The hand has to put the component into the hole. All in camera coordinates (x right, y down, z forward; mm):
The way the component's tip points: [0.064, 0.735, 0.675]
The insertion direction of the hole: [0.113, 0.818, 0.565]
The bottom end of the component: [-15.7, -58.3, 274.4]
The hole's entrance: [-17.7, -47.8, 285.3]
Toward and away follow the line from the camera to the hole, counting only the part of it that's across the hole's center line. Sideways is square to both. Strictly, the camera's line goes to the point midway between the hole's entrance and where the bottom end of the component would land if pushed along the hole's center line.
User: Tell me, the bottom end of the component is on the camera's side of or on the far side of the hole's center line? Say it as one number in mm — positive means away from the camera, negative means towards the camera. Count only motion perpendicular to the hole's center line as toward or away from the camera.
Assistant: -3.3
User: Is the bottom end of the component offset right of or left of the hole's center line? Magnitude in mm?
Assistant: Right, 3.3 mm
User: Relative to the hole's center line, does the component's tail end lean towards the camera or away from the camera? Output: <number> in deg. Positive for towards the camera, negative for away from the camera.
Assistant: 8
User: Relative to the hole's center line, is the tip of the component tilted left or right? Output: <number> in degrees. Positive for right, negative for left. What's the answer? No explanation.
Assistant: -2
